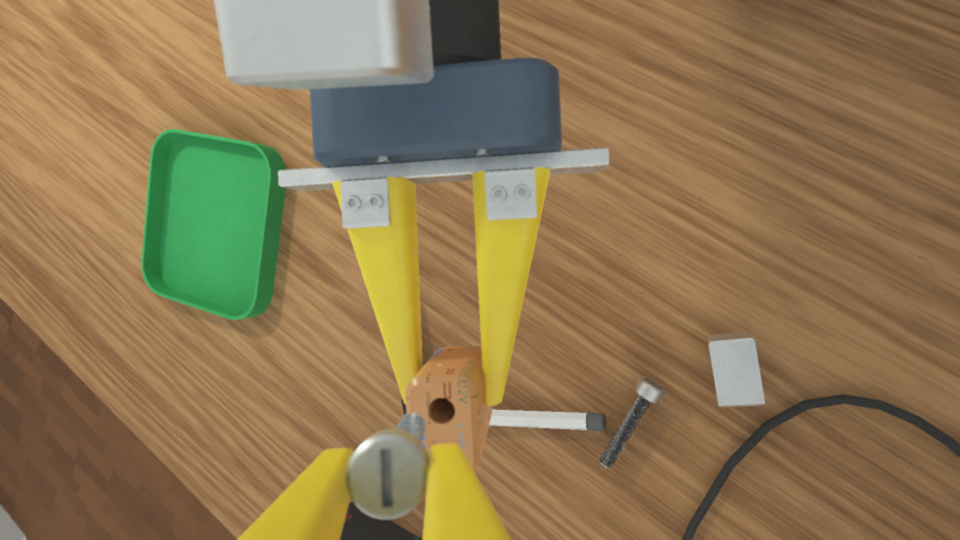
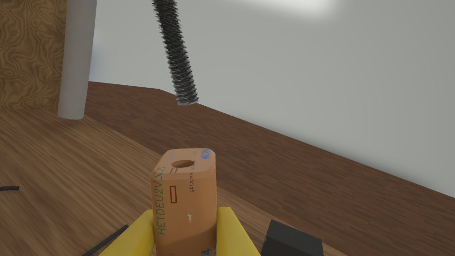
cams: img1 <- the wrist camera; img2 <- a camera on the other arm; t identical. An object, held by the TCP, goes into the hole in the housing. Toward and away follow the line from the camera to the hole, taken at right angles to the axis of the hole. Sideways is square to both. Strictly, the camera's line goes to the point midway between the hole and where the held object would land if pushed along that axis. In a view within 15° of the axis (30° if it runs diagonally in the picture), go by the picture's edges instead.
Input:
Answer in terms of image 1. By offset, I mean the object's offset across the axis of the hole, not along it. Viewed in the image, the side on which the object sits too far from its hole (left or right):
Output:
Left
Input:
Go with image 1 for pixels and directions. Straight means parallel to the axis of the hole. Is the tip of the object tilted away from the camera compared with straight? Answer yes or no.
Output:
yes
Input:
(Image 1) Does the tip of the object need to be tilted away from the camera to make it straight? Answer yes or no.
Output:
no
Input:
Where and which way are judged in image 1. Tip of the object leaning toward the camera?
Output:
No
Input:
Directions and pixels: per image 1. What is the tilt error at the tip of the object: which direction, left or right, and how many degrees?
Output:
Left, 2°
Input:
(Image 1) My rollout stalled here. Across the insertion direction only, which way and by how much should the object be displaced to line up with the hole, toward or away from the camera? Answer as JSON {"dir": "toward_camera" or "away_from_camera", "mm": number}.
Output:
{"dir": "away_from_camera", "mm": 1}
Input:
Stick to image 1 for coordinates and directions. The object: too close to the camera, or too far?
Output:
Too close
